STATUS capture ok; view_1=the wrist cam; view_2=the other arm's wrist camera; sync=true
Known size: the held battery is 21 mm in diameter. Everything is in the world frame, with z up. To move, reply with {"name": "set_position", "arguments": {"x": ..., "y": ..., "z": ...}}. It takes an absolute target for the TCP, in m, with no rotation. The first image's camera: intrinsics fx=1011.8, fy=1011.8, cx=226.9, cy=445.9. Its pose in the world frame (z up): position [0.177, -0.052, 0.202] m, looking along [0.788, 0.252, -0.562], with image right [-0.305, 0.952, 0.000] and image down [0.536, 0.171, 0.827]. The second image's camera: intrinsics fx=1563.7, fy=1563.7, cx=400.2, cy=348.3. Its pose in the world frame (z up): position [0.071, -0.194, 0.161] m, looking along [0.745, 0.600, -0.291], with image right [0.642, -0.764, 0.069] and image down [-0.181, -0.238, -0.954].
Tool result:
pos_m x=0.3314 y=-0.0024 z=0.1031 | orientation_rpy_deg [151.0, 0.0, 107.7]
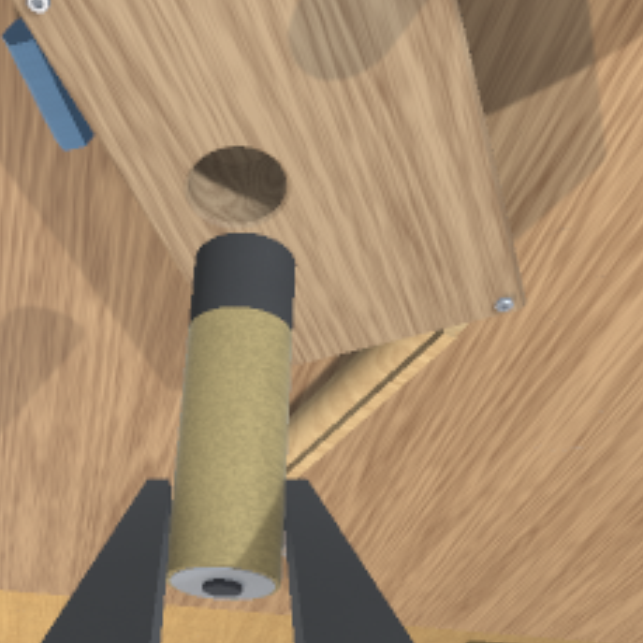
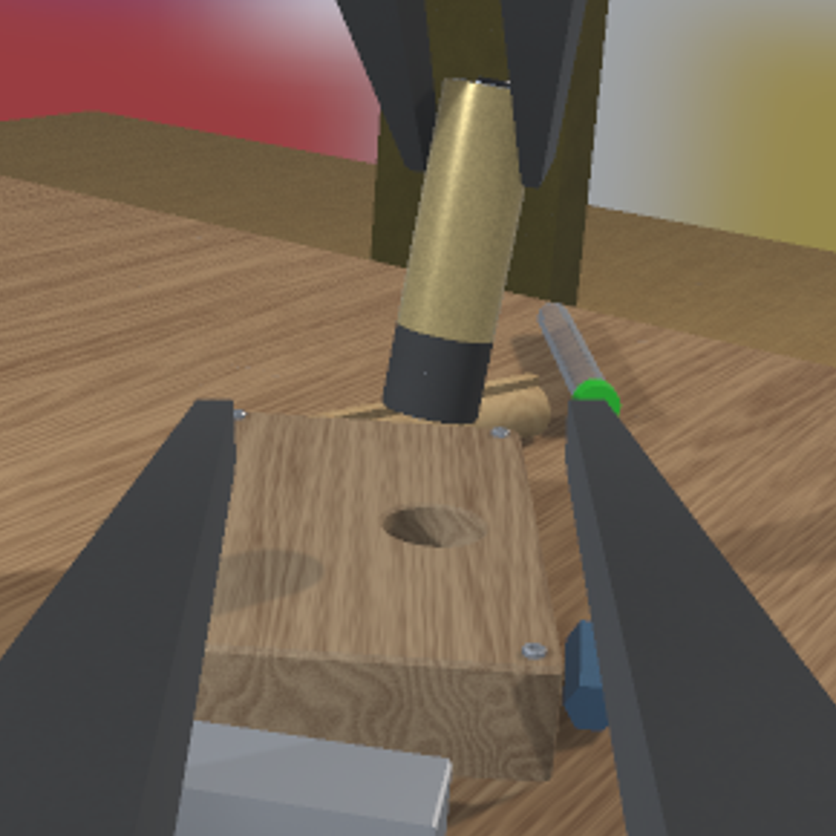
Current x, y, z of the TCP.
x=0.3314 y=-0.0024 z=0.1031
